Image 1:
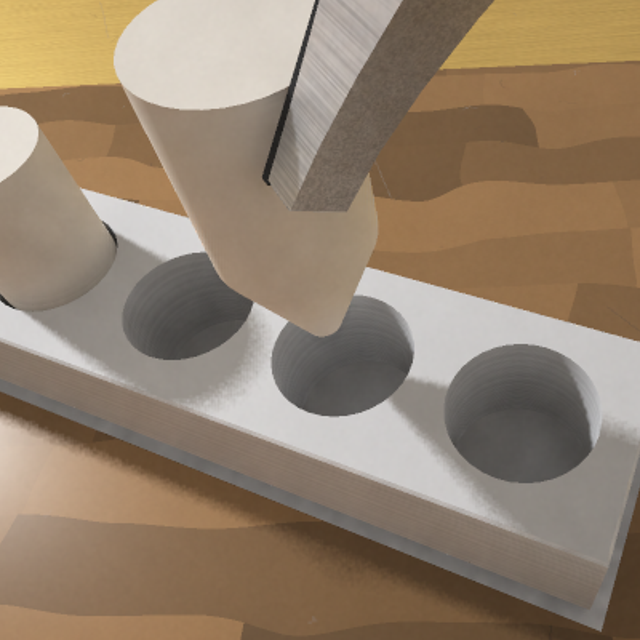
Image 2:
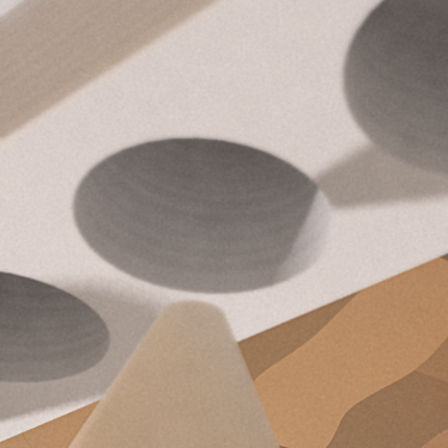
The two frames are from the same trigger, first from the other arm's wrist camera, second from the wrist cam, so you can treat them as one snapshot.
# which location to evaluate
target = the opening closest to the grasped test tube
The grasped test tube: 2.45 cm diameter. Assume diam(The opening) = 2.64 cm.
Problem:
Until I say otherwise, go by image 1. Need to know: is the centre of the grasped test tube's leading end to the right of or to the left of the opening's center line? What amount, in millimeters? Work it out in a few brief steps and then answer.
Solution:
Leading end at [324, 321], opening at [342, 352]
Gap along the axis ≈ 10.3 mm
Pushed straight in, it lands at [335, 354]
Its miss has a component of 7.4 px left
Scale that way ≈ 5.53 px/mm
Offset = 7.4 / 5.53 = 1.3 mm
Final answer: left, 1.3 mm

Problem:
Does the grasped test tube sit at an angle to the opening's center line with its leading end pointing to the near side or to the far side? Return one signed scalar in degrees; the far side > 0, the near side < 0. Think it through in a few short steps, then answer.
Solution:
Leading end at [324, 321]
50 mm back along its center line: [237, 65]
If it were straight, that would be at [234, 63]
The difference has a component of 3.0 px to the near side
At about 5.19 px/mm, that's 3.0 / 5.19 = 0.6 mm
Its tail end leans asin(0.6 / 50) = 1° that way, so its leading end points to the far side
Final answer: 1

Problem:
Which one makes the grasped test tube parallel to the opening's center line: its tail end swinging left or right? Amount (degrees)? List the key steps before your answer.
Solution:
Leading end at [324, 321]
50 mm back along its center line: [237, 65]
If it were straight, that would be at [234, 63]
The difference has a component of 2.1 px right
At about 9.02 px/mm, that's 2.1 / 9.02 = 0.2 mm
Its tail end leans asin(0.2 / 50) = 0° that way
Final answer: 0°
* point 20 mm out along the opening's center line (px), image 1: [319, 283]
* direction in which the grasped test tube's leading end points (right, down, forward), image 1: [0.09, 0.55, 0.83]
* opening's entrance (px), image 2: [205, 224]
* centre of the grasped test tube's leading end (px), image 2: [193, 317]
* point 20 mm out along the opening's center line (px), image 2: [183, 405]
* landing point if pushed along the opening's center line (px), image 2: [204, 231]

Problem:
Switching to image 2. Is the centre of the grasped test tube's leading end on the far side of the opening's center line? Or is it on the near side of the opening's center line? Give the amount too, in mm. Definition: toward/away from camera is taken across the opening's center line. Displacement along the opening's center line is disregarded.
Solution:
far side, 1.3 mm

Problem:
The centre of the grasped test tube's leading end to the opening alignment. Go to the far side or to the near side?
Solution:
near side
